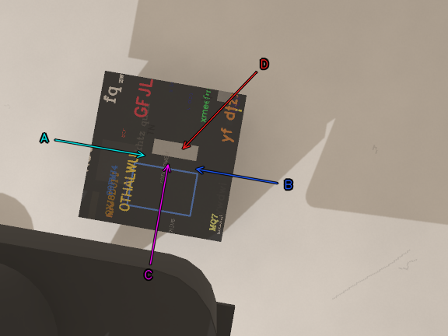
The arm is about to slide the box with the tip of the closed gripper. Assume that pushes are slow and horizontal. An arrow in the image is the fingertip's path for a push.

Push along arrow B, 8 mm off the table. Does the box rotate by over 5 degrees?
No
